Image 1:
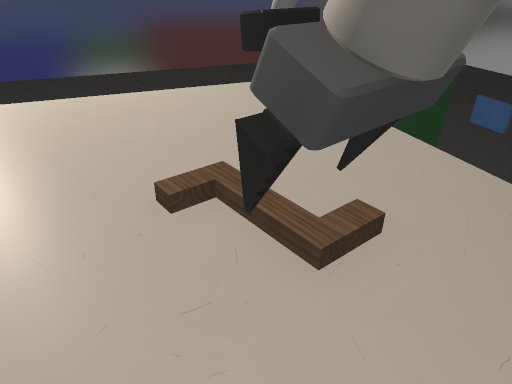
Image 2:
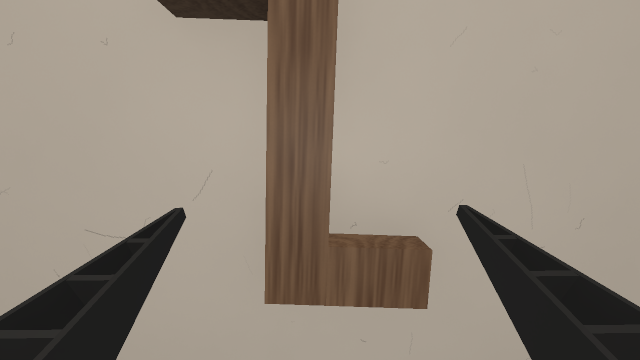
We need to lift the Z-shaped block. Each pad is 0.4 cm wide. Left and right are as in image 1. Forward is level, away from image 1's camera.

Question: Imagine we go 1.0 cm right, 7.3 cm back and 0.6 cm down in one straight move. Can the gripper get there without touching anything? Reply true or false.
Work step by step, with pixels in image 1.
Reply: Path of the gripper's tip: (298, 187) to (325, 257)
Height above the table: 3.6 cm to 3.0 cm
Nothing is in the way.
Answer: true
